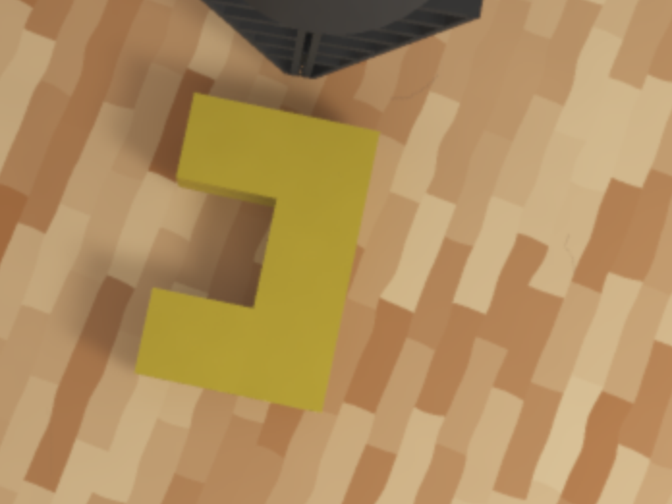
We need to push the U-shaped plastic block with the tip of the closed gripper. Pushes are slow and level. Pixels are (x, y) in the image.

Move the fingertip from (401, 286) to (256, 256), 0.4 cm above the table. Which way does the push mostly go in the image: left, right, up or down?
left

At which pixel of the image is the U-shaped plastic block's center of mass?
(268, 257)

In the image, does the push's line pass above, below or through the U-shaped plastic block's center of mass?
Through it

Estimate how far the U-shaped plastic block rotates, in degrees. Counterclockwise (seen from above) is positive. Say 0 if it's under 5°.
0
